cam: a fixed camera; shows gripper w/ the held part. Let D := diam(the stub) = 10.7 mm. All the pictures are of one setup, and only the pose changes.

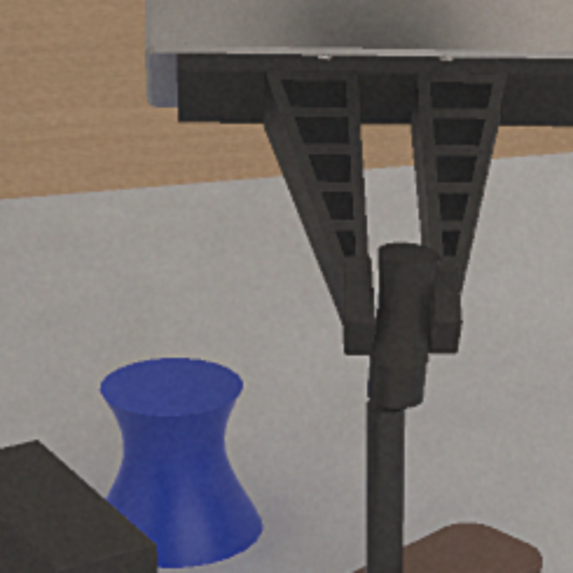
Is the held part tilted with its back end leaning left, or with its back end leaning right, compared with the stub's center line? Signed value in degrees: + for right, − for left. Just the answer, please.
+4
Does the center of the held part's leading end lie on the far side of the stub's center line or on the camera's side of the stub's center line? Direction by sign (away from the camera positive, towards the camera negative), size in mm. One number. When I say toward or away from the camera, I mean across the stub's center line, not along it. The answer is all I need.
-0.6
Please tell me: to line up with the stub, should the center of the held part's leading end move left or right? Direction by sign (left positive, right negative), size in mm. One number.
+2.5
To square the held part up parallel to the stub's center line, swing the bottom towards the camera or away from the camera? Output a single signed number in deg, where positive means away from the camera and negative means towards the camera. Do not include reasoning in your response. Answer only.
+1
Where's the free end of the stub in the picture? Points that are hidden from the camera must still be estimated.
(385, 404)

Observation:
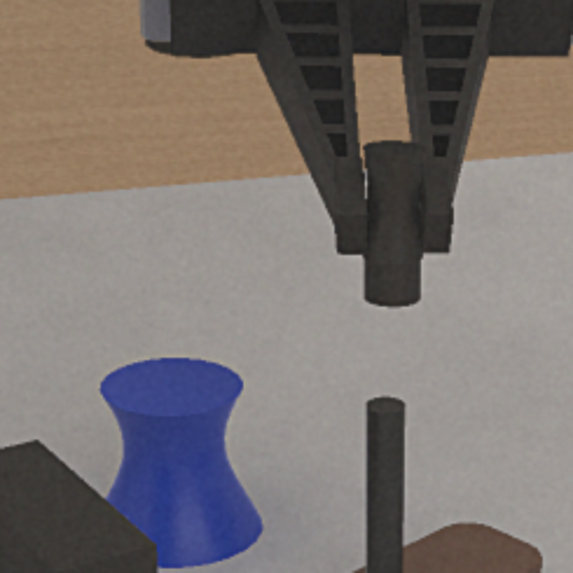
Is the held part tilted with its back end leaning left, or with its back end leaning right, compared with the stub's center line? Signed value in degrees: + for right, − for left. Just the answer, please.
0
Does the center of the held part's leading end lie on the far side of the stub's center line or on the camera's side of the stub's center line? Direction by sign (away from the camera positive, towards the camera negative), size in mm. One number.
+11.3
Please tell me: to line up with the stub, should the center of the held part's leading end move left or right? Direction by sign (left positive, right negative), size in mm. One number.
+1.5
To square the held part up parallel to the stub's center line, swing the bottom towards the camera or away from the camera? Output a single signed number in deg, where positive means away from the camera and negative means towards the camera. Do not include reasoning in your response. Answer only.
+5
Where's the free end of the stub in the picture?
(385, 404)

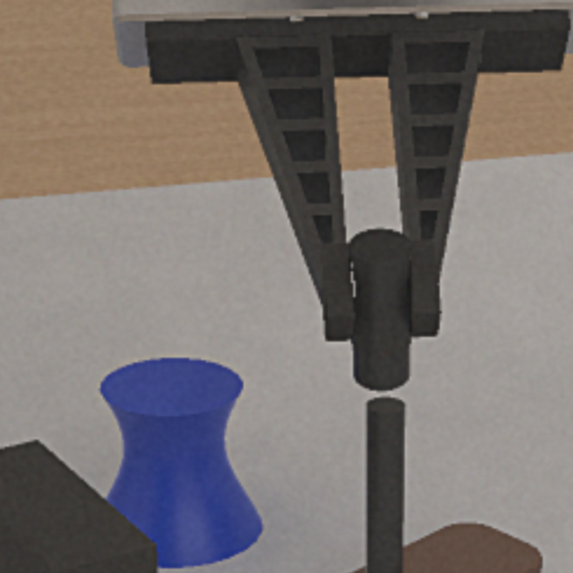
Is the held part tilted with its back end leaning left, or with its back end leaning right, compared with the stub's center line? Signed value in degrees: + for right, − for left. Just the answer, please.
-1
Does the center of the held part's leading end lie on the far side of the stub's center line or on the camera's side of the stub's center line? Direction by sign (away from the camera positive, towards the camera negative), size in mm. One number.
+5.0
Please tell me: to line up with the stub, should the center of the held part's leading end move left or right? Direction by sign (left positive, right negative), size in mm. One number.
-1.2
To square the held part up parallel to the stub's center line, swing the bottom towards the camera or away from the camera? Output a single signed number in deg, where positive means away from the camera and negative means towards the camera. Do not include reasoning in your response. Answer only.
-11
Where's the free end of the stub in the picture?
(385, 404)

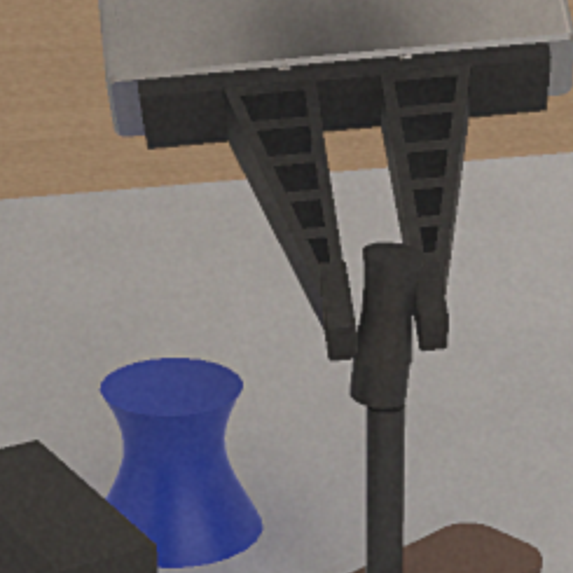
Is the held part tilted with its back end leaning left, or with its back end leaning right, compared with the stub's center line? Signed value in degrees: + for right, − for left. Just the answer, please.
+6
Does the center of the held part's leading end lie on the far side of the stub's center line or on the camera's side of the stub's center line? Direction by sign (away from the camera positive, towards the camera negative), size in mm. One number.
-0.2
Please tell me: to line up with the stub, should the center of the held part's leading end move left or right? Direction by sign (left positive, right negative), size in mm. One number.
-2.2
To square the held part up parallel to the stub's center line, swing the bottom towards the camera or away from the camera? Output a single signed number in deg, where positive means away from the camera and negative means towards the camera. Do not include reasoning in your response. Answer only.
0
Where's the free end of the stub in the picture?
(385, 404)

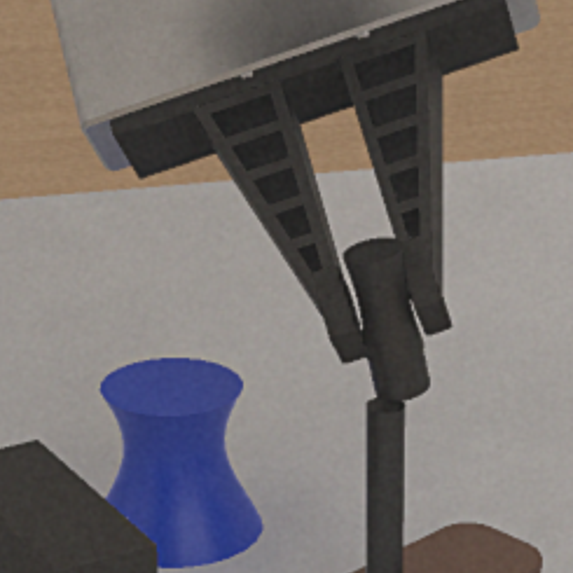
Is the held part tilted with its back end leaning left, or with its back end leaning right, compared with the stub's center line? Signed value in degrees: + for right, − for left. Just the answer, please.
-12
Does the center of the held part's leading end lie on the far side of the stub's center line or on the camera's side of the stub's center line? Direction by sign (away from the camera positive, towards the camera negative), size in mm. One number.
+5.2
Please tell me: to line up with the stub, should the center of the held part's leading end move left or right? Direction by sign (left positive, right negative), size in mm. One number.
+4.7
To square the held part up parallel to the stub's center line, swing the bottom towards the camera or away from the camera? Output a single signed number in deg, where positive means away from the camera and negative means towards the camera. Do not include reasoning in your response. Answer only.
-2
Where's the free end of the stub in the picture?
(385, 404)

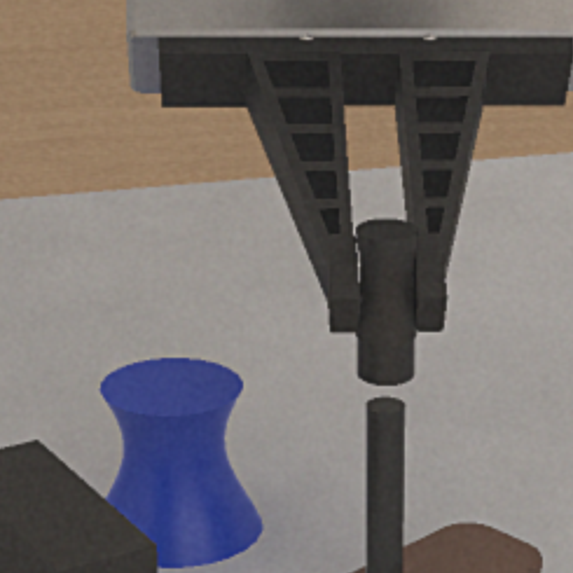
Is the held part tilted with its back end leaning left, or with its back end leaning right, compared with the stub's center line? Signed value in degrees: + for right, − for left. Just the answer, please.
0
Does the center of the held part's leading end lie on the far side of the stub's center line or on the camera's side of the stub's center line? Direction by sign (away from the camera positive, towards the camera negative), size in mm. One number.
0.0
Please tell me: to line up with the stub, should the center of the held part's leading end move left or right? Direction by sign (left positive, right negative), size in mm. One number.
0.0
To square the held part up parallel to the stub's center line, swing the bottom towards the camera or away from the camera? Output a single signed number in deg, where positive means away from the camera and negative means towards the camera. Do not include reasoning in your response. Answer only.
0
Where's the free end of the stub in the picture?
(385, 404)

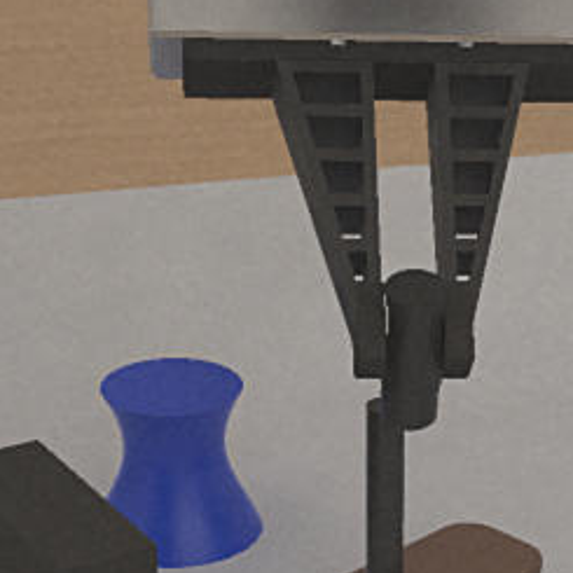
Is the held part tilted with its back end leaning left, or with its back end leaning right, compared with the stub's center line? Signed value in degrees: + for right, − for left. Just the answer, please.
+2
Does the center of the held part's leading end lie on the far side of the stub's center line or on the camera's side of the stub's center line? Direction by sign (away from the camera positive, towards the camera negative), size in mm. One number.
-9.4
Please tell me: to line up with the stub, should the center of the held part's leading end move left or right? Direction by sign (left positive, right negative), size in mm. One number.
+6.1
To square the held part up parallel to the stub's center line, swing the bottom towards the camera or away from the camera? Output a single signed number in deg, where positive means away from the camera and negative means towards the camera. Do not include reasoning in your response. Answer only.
-15
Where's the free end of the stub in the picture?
(385, 404)

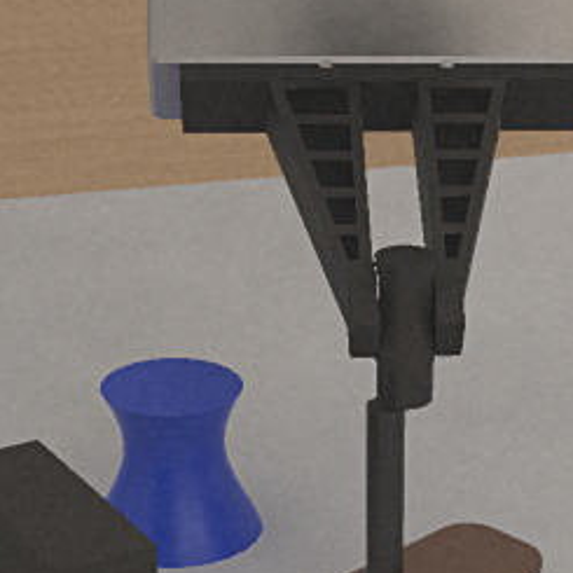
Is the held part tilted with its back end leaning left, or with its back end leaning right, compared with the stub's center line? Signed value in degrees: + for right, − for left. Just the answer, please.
0
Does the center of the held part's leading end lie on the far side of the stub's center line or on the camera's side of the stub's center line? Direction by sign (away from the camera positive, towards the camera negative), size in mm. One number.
+3.7
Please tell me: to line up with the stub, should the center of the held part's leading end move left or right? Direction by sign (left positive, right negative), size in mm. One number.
+5.1
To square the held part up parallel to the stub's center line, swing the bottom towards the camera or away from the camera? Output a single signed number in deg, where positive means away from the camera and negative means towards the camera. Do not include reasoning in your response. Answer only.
0
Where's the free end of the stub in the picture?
(385, 404)
